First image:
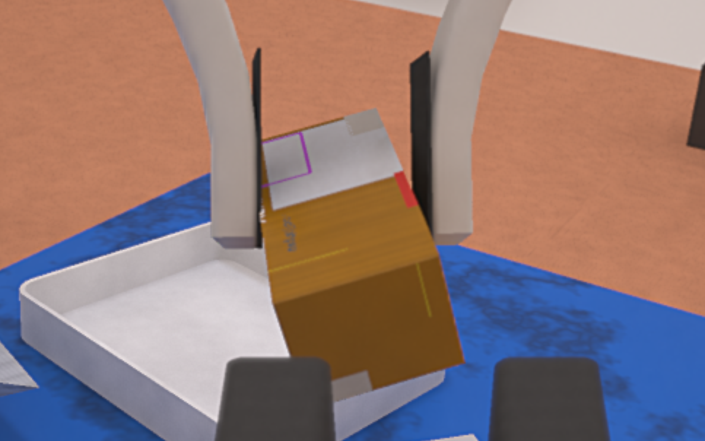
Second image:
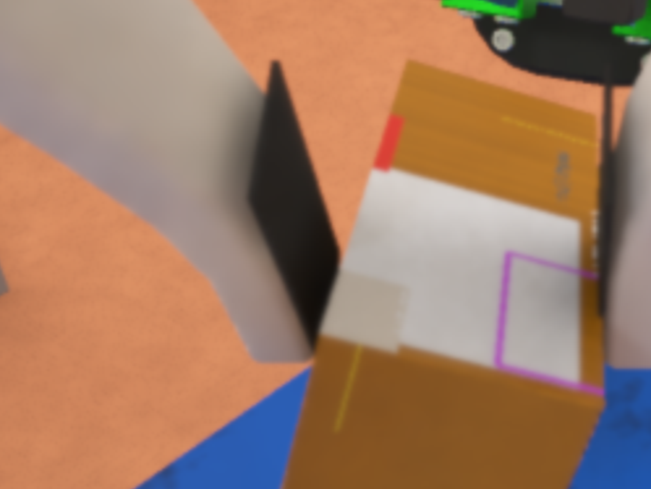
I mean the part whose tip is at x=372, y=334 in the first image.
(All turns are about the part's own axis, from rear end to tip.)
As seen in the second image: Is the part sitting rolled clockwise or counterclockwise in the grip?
clockwise
